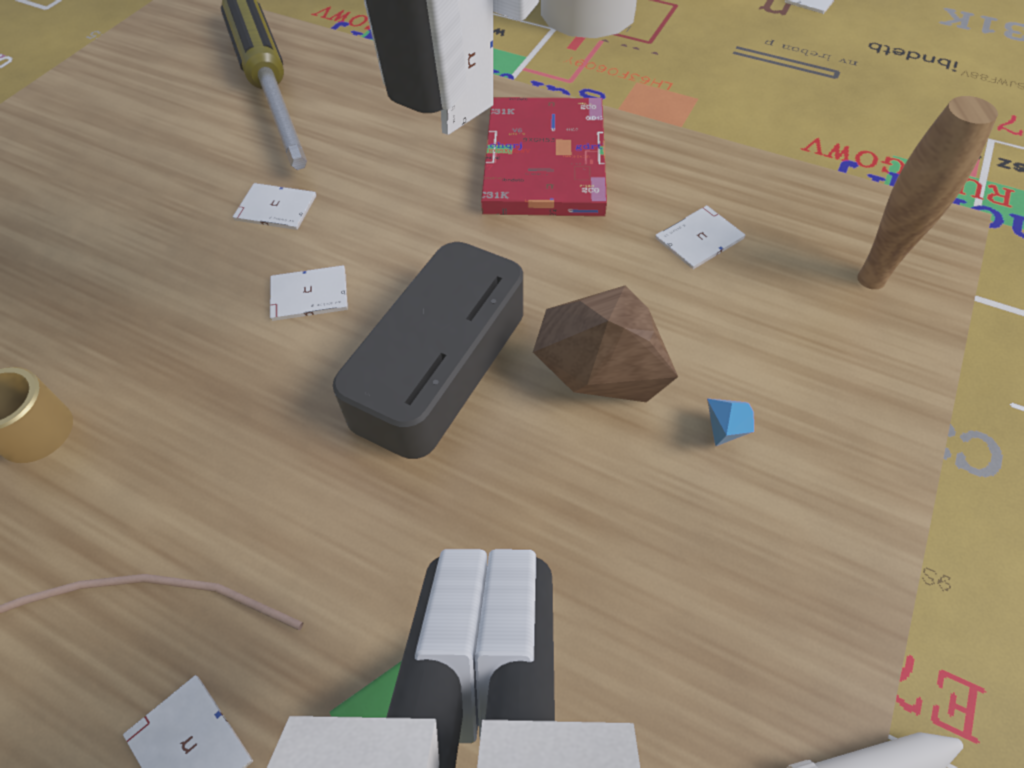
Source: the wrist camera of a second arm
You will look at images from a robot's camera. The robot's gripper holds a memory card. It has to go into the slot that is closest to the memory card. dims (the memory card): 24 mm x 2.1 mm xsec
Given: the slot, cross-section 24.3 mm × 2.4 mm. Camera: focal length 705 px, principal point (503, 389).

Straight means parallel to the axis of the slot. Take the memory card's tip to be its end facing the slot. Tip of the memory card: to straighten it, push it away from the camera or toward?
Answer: Away
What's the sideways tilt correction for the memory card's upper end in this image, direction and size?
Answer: Left, 2°
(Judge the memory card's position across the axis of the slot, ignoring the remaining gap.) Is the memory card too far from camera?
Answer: No
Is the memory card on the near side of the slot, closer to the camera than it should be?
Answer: Yes
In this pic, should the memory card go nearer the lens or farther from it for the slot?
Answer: Farther
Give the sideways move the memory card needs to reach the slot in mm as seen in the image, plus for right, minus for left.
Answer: +1 mm
